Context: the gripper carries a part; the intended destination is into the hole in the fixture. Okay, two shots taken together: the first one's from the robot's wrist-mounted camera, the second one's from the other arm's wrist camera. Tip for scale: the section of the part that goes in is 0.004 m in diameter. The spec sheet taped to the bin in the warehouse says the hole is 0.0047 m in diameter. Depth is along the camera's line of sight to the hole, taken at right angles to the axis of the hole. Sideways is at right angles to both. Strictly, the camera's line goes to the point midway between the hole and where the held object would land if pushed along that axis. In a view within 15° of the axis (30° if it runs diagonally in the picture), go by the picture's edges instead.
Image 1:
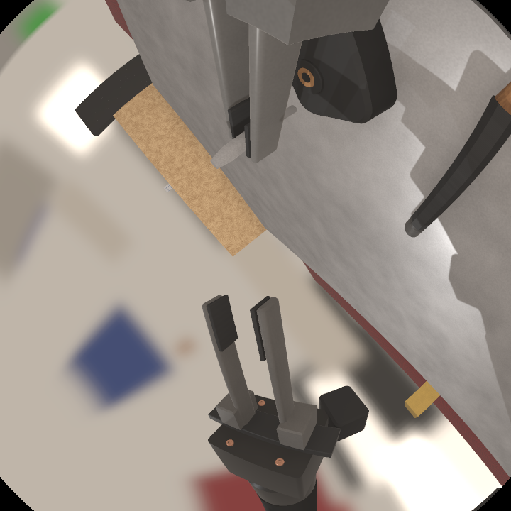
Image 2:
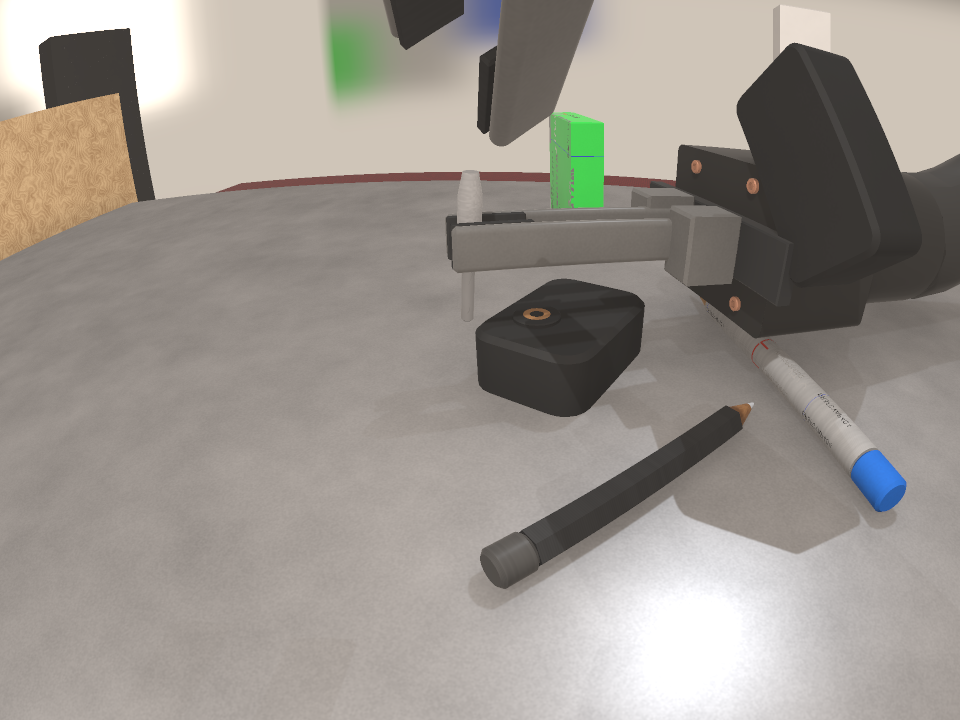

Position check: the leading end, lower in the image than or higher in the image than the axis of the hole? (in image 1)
Lower

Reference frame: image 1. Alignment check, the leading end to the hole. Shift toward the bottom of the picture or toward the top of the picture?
Up

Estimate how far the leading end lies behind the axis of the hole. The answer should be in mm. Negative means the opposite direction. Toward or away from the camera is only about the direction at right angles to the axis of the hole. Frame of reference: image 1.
20.4

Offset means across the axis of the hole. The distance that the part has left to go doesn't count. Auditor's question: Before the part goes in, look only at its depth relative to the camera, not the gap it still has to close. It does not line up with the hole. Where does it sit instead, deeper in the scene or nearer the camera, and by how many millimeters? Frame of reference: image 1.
Deeper in the scene, 20.4 mm

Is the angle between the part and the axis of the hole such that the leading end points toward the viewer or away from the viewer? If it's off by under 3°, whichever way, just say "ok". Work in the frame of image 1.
Away

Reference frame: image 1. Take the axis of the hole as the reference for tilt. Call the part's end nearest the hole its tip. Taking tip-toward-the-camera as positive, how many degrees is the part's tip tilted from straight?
-5.4 degrees
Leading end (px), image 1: [294, 108]
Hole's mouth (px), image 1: [306, 77]
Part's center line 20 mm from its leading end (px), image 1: [263, 127]
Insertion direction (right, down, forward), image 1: [0.78, -0.62, -0.03]
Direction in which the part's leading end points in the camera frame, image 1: [0.74, -0.67, 0.04]
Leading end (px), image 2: [467, 319]
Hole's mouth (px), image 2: [536, 313]
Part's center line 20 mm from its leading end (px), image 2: [468, 261]
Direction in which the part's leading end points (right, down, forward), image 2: [-0.03, 0.85, 0.53]
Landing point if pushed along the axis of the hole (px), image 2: [467, 320]
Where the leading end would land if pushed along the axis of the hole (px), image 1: [295, 107]
